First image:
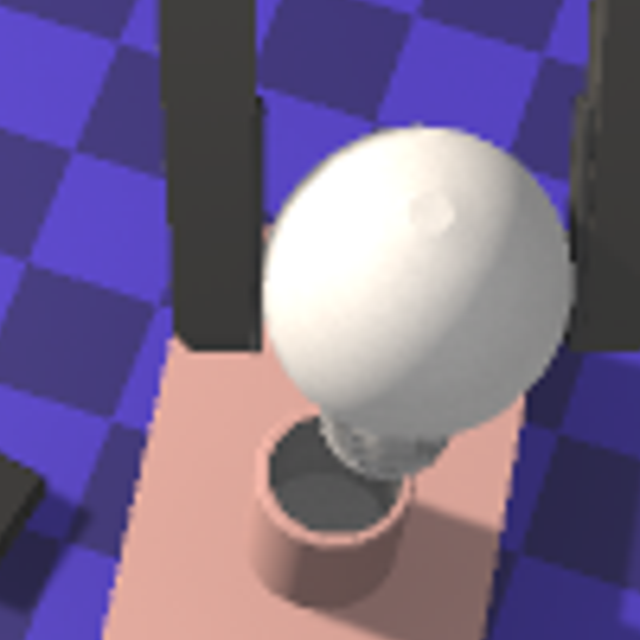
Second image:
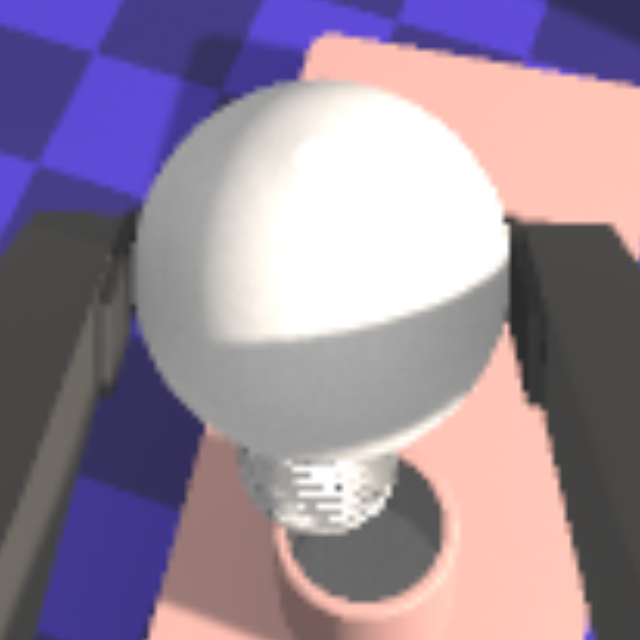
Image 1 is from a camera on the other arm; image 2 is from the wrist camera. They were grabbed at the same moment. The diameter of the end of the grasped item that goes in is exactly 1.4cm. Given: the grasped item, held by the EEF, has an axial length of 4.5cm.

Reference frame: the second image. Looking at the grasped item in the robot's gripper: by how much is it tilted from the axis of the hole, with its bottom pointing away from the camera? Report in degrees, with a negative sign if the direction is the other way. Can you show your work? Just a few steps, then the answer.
Bottom at (318, 464)
30 mm back along its center line: (321, 276)
If it were straight, that would be at (307, 304)
The difference has a component of 27.7 px farther from the camera
At about 11.92 px/mm, that's 27.7 / 11.92 = 2.3 mm
Its rear end leans asin(2.3 / 30) = 4° that way, so its bottom points closer to the camera
Answer: -4
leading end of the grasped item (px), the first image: (386, 419)
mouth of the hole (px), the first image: (335, 474)
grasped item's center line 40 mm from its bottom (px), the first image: (424, 240)
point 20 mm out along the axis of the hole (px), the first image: (355, 383)
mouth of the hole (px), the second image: (364, 524)
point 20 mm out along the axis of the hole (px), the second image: (362, 433)
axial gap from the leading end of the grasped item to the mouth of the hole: 12.9 mm
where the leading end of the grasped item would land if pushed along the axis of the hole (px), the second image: (321, 521)
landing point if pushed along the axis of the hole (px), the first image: (372, 476)

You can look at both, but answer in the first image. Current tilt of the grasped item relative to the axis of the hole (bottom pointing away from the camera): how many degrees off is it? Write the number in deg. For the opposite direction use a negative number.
5
